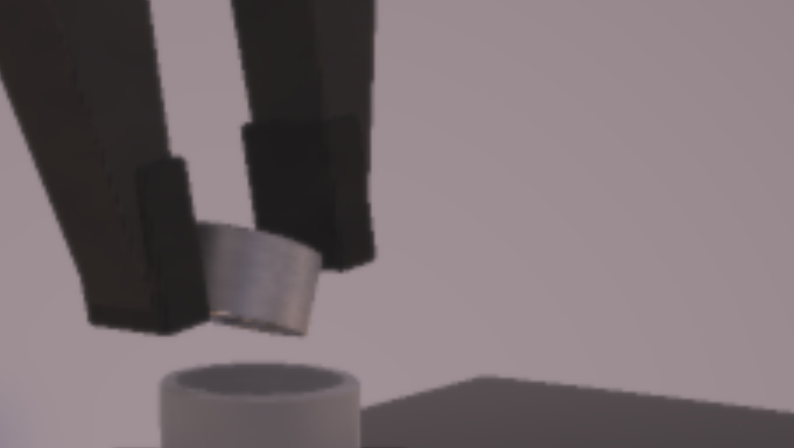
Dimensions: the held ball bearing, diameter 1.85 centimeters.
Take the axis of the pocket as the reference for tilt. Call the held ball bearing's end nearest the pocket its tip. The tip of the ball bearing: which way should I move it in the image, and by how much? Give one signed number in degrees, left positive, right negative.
-12°

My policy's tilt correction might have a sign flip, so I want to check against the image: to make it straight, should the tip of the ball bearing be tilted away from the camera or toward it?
The tip should be tilted away from the camera.

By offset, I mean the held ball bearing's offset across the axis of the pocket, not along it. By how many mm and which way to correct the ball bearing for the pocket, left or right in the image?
4.1 mm right
